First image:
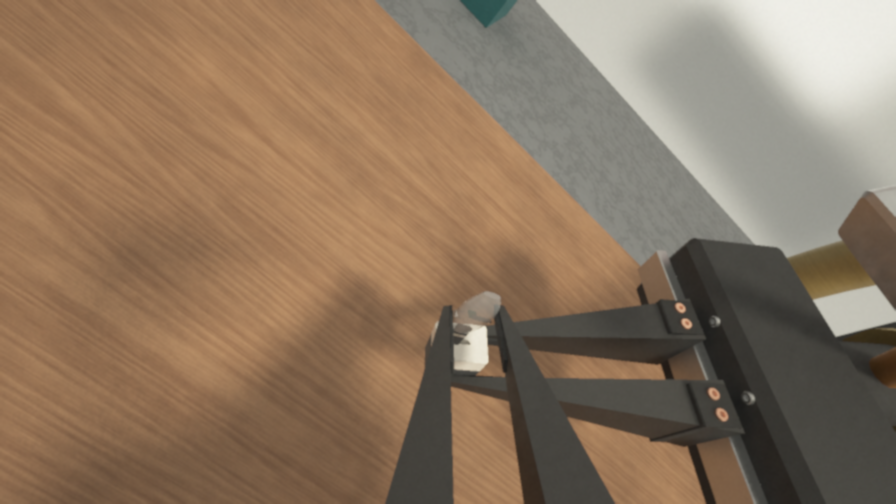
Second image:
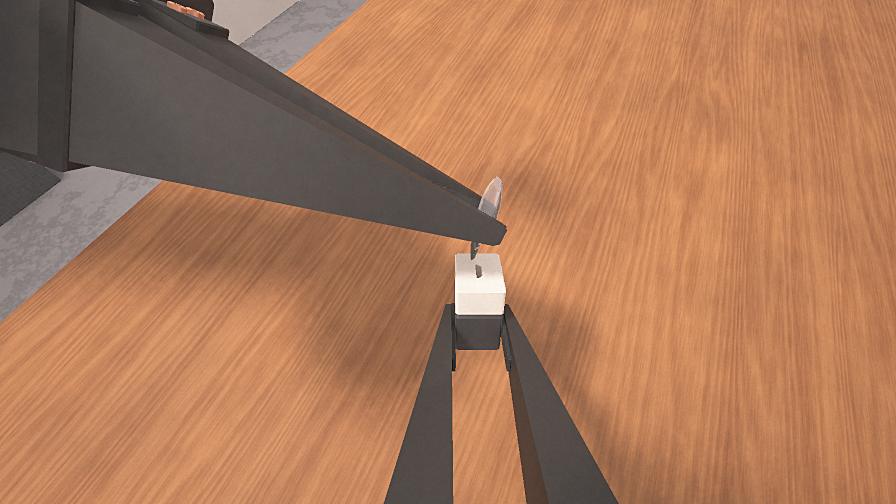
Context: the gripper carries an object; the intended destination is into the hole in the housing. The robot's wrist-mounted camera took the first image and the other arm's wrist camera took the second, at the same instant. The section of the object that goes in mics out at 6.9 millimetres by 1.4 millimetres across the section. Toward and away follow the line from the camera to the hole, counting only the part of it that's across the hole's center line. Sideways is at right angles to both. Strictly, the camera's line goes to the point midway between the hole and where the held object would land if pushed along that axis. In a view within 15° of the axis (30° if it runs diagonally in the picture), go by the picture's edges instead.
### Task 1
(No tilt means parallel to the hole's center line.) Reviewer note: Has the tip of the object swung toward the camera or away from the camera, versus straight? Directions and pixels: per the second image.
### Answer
The tip has swung 14.7° away from the camera.

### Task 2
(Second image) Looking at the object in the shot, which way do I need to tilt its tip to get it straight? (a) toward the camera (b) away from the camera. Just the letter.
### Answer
a

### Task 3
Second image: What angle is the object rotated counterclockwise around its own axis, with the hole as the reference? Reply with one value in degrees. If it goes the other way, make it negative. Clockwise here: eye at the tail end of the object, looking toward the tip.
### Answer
0.9

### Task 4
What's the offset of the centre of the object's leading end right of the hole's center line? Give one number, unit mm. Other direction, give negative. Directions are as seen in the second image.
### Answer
-2.5

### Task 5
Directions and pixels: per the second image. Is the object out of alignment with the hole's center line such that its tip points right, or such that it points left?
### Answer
left

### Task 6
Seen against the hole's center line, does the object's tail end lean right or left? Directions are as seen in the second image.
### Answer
right

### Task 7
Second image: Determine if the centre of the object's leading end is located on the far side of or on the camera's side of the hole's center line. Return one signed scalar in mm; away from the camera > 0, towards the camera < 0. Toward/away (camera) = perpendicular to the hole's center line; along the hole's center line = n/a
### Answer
5.4

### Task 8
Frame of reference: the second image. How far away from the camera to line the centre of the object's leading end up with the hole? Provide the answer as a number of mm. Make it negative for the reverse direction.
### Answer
-5.4
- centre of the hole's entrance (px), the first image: [461, 341]
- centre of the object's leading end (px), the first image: [449, 342]
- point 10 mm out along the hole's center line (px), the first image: [467, 332]
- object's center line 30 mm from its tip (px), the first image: [490, 297]
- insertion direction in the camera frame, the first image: [-0.21, 0.57, 0.80]
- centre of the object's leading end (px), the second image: [472, 253]
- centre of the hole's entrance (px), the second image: [478, 271]
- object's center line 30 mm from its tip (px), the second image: [496, 187]
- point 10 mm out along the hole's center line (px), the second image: [480, 246]
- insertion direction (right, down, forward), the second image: [0.00, 0.82, 0.57]
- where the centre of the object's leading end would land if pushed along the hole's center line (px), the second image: [472, 261]
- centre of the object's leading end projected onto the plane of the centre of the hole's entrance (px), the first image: [447, 345]

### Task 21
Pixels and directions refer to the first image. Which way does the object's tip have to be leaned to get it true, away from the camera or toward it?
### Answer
Away
